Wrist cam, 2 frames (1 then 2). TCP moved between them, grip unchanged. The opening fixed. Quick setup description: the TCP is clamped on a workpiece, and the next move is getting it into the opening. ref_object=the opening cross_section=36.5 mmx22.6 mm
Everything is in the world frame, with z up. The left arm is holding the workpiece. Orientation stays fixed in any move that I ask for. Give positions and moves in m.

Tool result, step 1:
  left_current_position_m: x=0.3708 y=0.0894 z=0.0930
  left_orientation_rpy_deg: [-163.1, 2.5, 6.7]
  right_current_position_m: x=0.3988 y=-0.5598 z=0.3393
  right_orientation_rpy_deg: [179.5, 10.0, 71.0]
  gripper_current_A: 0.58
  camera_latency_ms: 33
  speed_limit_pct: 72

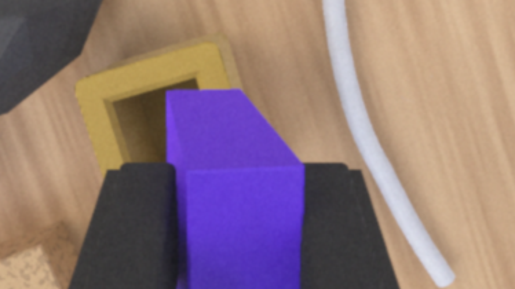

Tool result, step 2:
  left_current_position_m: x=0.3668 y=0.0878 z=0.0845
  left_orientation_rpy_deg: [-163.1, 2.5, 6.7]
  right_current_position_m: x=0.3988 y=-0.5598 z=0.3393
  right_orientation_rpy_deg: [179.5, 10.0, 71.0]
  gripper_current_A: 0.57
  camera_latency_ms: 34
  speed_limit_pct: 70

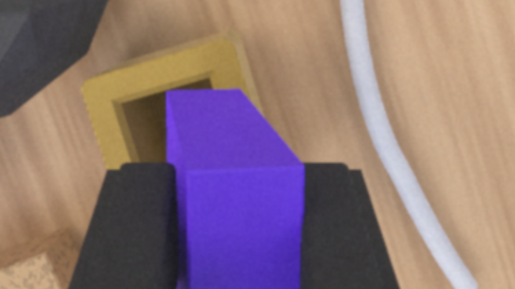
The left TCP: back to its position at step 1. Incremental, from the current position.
x=0.0040 y=0.0016 z=0.0085
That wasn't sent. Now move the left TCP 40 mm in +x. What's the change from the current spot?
x=0.0400 y=0.0000 z=0.0000
